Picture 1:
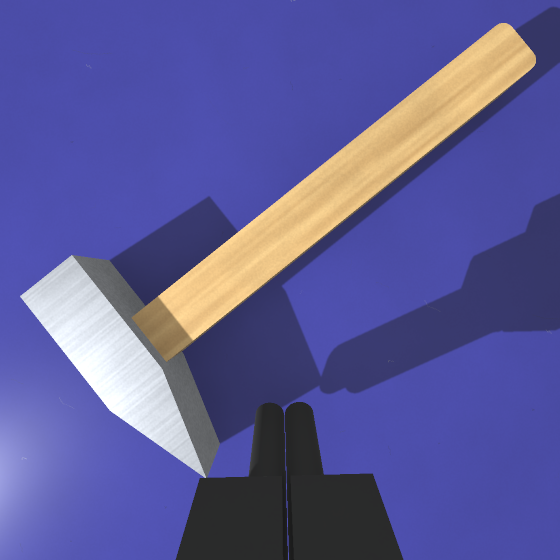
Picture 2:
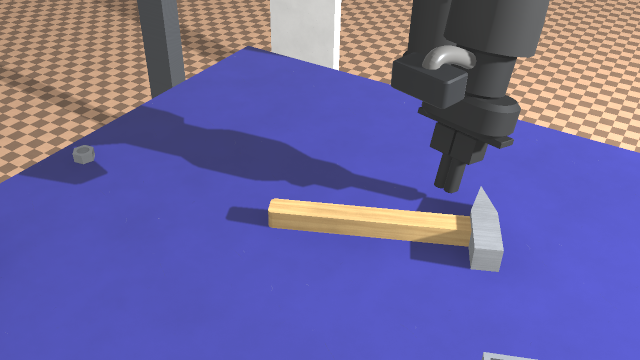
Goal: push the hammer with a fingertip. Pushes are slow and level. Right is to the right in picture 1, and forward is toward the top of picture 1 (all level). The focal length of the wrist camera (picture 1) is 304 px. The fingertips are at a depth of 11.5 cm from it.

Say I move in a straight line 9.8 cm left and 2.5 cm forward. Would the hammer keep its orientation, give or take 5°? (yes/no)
no

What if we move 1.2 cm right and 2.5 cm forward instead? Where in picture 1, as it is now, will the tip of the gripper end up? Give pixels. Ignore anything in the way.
(315, 356)
